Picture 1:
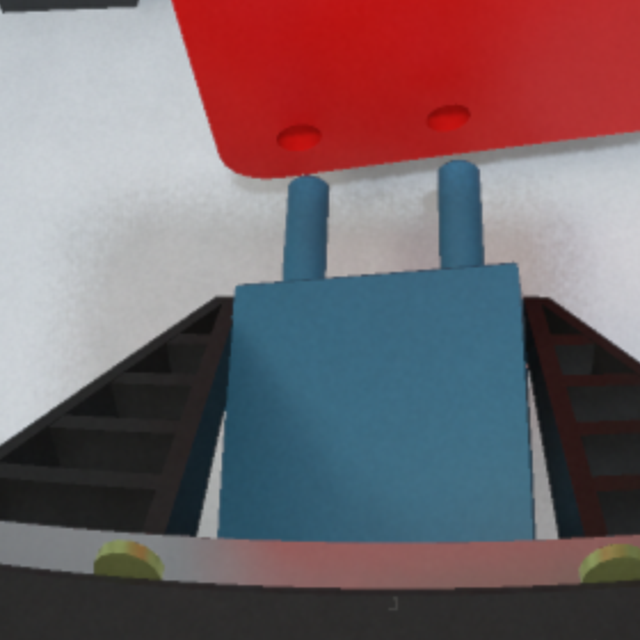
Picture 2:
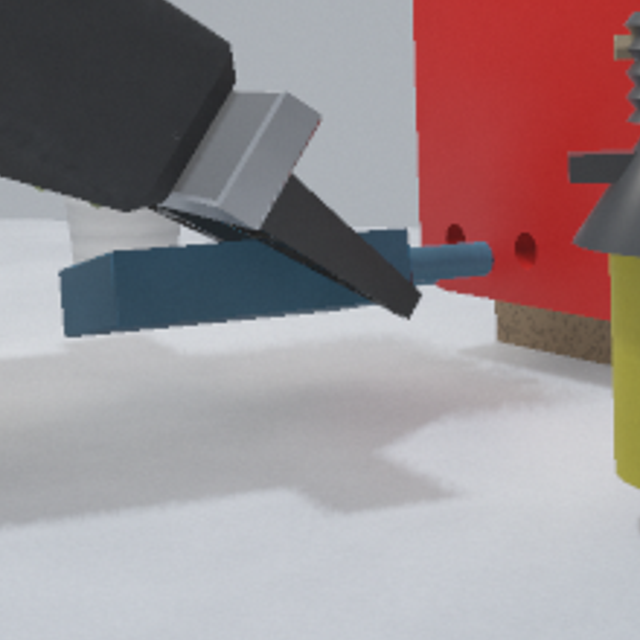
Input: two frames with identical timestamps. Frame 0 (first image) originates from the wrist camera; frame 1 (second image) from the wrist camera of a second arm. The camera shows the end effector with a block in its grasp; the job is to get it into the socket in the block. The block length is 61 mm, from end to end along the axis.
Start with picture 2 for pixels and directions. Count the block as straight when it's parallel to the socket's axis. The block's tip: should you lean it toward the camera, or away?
away
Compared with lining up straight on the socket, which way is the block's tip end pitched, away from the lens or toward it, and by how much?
Toward the lens, 9°
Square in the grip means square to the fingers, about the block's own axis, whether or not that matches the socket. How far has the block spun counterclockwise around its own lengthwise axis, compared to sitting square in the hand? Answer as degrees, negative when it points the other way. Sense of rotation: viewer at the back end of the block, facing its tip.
+11
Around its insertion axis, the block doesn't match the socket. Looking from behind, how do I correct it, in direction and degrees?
Clockwise by 11°
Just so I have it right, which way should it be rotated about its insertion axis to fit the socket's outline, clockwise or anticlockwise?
Clockwise
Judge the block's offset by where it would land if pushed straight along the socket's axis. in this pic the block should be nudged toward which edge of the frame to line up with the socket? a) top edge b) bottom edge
a
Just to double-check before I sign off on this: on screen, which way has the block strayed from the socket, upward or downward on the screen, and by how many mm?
Downward, 2.3 mm
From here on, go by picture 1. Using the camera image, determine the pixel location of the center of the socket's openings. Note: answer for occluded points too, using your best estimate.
(374, 127)
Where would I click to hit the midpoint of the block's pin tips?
(382, 176)
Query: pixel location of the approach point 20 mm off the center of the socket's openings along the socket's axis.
(399, 268)
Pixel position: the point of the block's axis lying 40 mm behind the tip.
(380, 496)
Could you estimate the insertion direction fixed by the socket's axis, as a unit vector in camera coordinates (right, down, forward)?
[-0.16, -0.87, 0.47]
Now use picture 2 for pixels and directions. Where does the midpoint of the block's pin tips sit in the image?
(461, 263)
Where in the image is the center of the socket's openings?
(489, 245)
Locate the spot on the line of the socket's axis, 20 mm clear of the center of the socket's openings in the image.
(386, 257)
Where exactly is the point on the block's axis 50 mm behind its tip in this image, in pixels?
(158, 290)
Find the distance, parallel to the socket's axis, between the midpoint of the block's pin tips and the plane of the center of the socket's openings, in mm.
5.9 mm
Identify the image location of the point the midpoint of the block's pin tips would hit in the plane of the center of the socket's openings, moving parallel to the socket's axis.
(490, 259)
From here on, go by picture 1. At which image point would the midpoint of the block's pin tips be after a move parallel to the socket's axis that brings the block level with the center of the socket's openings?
(375, 137)
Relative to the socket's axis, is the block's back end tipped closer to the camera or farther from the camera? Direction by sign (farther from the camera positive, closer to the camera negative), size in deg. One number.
-1
